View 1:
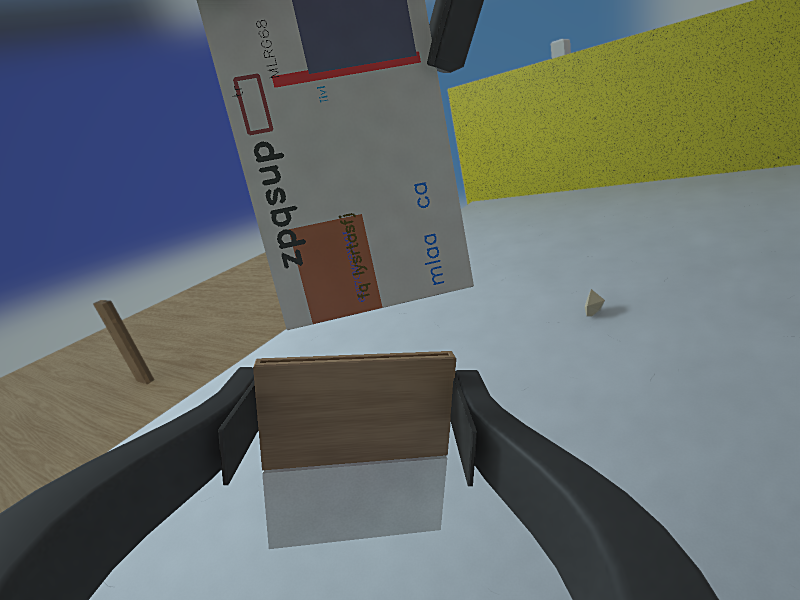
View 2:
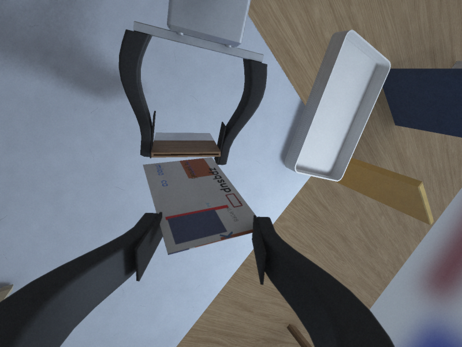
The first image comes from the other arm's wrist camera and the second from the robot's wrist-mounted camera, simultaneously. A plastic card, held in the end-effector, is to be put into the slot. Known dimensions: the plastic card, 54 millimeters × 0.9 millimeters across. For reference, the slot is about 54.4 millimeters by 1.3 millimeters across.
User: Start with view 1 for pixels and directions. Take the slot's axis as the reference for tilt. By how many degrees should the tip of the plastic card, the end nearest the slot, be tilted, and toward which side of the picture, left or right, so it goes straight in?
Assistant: 13° to the left
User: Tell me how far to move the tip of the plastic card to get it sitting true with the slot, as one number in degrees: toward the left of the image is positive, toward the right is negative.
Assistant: 13°
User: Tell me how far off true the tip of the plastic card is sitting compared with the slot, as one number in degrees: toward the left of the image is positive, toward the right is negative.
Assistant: -13°
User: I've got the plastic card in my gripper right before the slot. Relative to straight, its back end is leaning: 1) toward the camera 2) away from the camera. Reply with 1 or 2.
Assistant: 2
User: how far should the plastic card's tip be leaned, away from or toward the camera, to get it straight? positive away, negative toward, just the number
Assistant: +8°
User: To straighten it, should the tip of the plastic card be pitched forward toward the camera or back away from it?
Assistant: The tip should be pitched back away from the camera.
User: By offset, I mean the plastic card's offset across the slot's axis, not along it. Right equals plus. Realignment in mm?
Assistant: -6.7 mm
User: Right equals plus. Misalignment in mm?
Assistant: 6.7 mm
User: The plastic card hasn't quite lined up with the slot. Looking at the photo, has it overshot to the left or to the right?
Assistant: It has overshot to the right.
